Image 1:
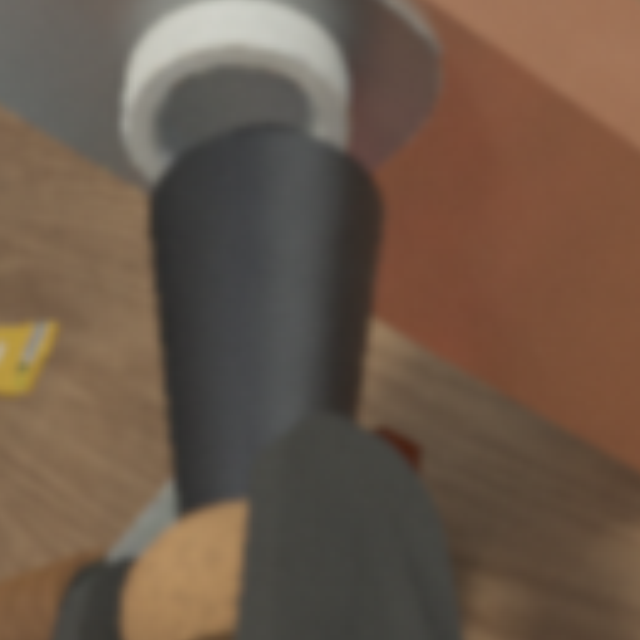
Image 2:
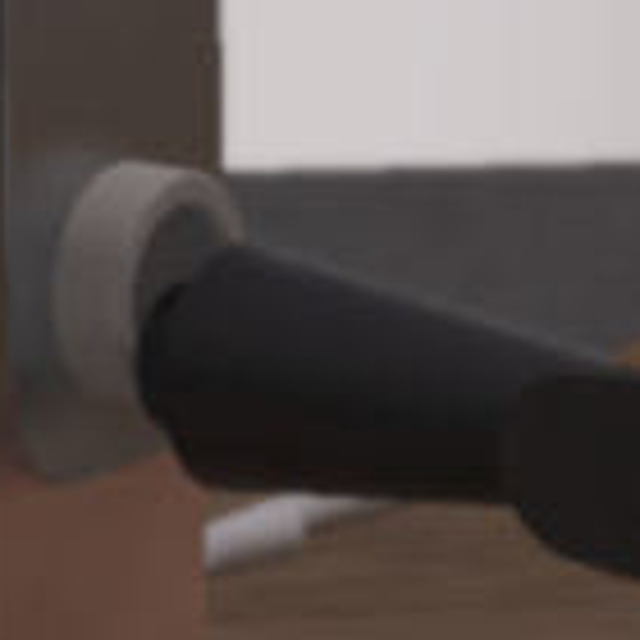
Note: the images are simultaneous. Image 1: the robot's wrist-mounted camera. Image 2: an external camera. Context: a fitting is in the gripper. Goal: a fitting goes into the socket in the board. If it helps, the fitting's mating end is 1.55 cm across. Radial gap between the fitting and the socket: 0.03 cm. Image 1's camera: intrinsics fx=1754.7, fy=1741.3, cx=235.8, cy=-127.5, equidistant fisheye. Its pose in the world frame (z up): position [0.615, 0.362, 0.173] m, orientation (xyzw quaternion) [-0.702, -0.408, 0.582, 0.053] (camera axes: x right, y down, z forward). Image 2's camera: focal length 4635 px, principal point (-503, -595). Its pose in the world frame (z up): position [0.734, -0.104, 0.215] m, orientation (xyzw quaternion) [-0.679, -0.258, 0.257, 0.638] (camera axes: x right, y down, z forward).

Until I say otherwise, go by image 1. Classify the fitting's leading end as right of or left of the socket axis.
Right
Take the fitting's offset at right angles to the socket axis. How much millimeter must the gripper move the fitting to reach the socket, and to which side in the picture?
3.2 mm to the left
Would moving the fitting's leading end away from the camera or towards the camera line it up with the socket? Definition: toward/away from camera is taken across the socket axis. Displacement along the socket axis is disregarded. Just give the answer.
Towards
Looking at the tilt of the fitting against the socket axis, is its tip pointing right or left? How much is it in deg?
Right, 0.9 degrees
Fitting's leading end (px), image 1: (267, 177)
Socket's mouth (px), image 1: (236, 131)
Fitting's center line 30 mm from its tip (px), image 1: (262, 389)
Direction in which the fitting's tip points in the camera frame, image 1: [0.03, -0.52, 0.86]
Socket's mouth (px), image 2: (184, 290)
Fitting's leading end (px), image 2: (178, 355)
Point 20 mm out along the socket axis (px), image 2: (358, 321)
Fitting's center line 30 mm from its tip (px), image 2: (442, 405)
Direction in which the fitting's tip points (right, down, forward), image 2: [-0.72, -0.02, 0.69]
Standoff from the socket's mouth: 0.8 mm
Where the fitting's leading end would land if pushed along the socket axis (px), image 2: (172, 354)
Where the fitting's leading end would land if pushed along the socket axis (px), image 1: (267, 172)
